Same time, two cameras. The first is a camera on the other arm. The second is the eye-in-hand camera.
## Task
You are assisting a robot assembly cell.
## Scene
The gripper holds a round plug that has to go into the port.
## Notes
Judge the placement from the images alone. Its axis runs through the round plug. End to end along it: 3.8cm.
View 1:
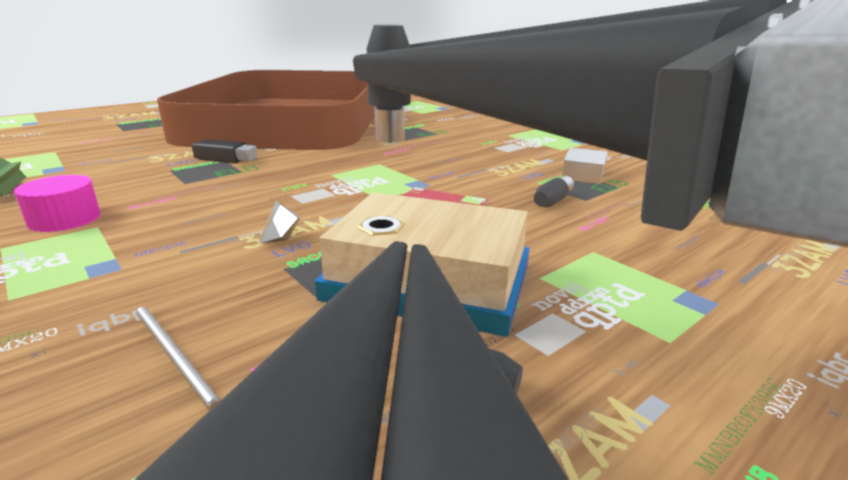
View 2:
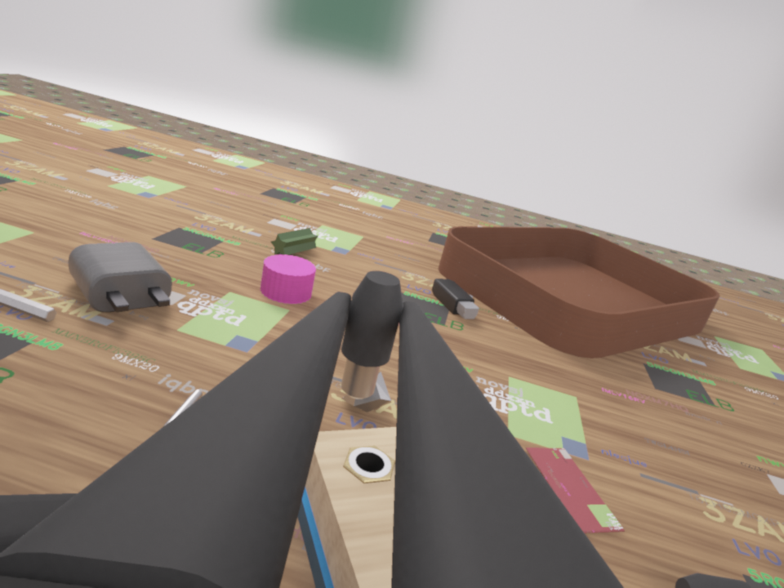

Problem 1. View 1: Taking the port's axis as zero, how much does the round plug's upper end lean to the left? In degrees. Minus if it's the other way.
0
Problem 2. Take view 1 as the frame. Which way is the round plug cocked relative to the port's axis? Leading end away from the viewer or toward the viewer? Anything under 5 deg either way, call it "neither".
neither
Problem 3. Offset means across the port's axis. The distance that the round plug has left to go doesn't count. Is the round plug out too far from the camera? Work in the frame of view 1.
No
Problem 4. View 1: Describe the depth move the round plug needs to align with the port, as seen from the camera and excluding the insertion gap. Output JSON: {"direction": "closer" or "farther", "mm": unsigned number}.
{"direction": "farther", "mm": 20}
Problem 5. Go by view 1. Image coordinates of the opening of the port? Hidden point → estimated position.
(381, 223)
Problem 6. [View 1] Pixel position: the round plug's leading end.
(390, 143)
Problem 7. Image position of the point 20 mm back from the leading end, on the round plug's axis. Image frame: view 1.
(389, 84)
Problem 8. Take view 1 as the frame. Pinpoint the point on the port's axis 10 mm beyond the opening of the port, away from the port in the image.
(380, 201)
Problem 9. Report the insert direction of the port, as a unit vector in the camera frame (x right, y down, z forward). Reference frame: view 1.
[-0.01, 0.90, 0.43]
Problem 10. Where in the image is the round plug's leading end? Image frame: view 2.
(356, 391)
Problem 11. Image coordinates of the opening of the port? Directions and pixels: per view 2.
(370, 462)
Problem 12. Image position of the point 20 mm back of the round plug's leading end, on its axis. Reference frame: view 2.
(369, 335)
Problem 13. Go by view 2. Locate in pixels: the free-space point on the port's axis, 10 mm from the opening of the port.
(375, 440)
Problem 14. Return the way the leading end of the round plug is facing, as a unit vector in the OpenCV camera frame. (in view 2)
[-0.22, 0.89, 0.40]
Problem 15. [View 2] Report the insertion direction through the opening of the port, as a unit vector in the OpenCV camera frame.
[-0.22, 0.89, 0.39]
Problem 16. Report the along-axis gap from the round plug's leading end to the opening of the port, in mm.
40 mm
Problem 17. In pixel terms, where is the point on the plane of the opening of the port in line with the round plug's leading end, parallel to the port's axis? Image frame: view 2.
(333, 490)
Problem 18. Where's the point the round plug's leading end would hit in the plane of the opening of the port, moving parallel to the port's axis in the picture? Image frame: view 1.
(392, 244)
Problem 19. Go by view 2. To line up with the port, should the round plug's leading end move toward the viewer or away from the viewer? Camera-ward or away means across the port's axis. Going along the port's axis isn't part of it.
Away
